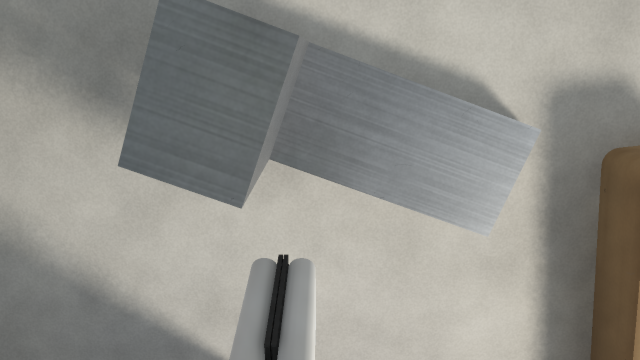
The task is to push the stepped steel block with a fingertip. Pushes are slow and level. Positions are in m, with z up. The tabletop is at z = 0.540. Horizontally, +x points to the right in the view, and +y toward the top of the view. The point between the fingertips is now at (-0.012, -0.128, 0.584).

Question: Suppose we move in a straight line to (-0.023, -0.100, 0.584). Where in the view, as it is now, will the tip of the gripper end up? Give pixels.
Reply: (234, 176)

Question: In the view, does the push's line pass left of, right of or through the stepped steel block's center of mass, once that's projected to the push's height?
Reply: Left of it

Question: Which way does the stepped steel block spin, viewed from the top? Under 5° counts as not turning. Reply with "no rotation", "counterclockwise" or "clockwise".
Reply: clockwise

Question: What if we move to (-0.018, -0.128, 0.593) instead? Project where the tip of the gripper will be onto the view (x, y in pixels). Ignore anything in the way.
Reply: (254, 308)

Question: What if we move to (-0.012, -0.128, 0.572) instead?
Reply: (289, 264)
